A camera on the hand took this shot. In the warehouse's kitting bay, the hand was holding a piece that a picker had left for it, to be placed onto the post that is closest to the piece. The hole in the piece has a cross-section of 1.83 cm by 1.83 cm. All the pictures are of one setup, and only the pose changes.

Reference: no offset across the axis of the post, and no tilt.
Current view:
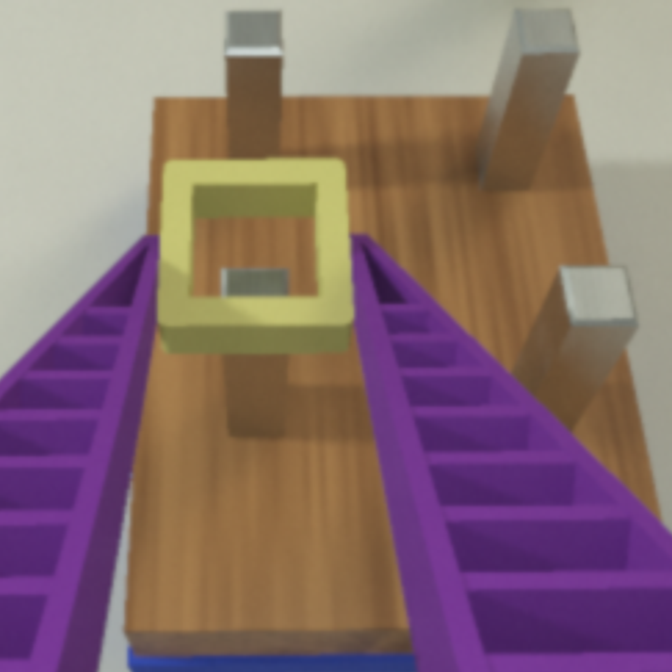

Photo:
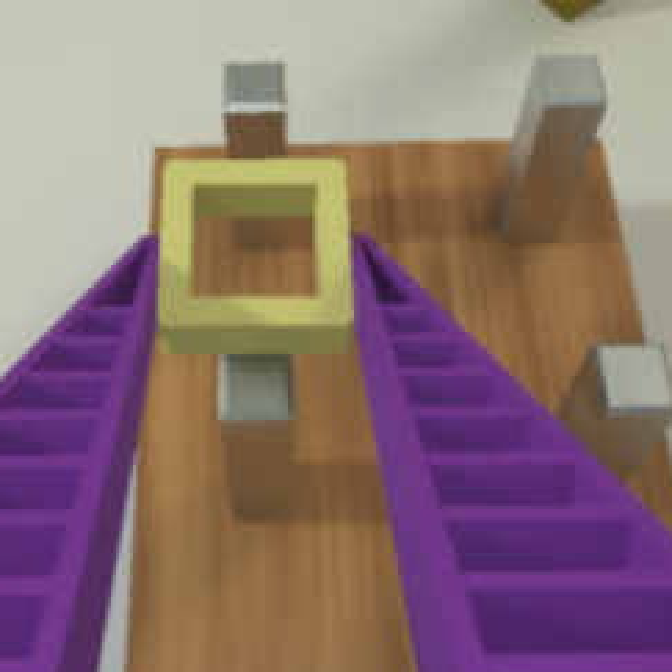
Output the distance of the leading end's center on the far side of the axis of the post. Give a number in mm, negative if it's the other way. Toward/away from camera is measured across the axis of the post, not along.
16.7

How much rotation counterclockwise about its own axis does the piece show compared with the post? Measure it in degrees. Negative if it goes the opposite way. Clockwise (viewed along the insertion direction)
0

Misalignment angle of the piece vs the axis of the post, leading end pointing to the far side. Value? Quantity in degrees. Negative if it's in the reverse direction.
1
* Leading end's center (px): (255, 270)
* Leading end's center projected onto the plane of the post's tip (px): (255, 276)
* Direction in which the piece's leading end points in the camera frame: [0.00, 0.57, 0.82]

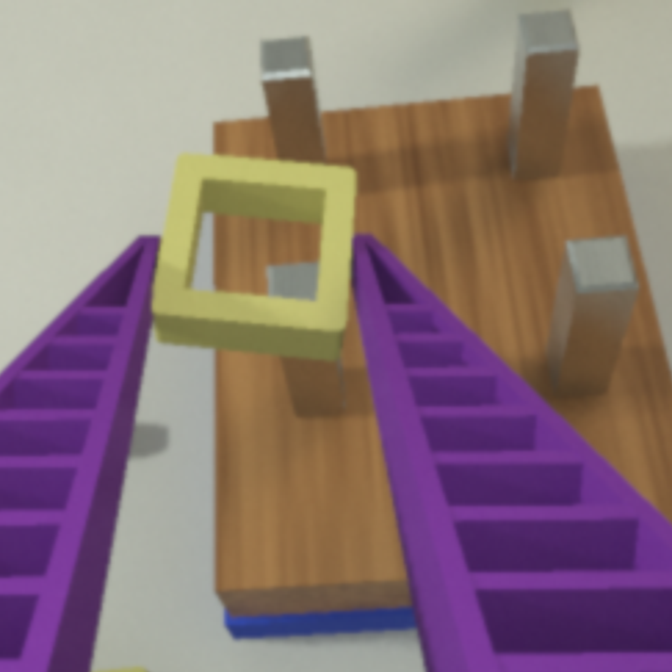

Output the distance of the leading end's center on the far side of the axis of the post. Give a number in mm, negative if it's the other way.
-12.8

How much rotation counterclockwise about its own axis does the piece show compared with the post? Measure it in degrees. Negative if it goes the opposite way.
-7
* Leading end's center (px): (256, 270)
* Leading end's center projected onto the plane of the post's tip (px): (280, 359)
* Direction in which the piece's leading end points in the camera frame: [-0.01, 0.58, 0.81]

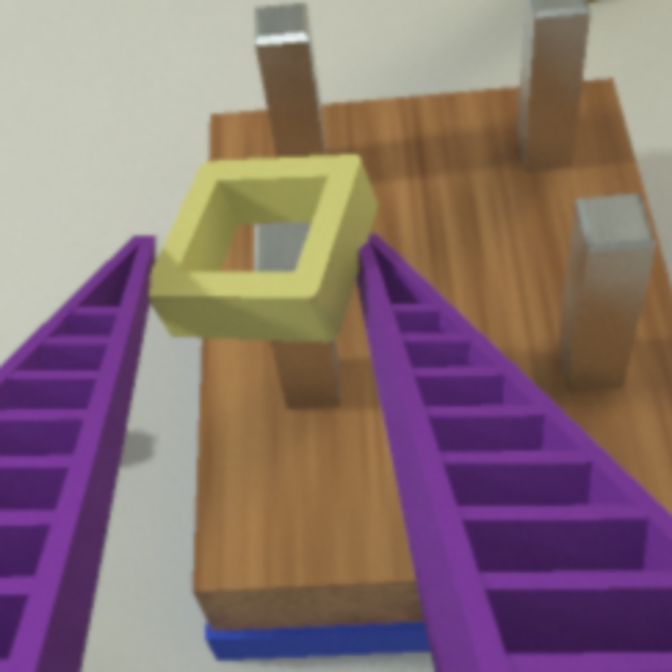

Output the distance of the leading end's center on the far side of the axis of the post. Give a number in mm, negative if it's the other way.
-13.7

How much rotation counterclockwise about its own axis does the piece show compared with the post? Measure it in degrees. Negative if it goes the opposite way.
-16

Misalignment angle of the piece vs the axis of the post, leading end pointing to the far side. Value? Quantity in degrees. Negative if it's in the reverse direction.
-11
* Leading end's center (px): (275, 268)
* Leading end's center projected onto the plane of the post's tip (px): (286, 317)
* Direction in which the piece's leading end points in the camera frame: [0.33, 0.73, 0.60]
